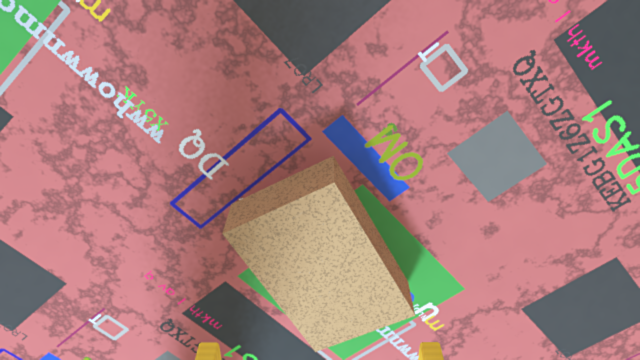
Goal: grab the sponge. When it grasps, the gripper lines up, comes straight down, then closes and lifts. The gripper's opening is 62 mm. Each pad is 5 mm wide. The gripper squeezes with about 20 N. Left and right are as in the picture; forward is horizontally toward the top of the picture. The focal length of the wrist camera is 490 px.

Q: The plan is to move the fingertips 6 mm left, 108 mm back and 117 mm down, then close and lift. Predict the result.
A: It slips out as the fingers close.
